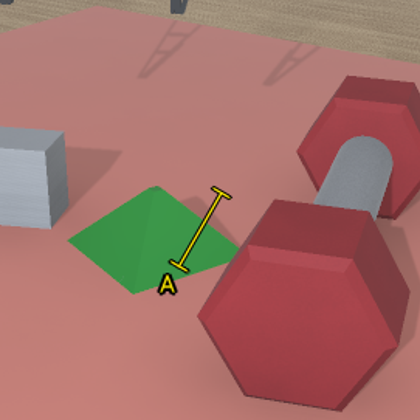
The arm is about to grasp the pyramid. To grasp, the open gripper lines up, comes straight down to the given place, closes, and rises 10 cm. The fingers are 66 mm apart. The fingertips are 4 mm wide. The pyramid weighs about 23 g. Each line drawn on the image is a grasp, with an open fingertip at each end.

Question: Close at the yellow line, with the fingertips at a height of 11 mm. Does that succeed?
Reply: No.
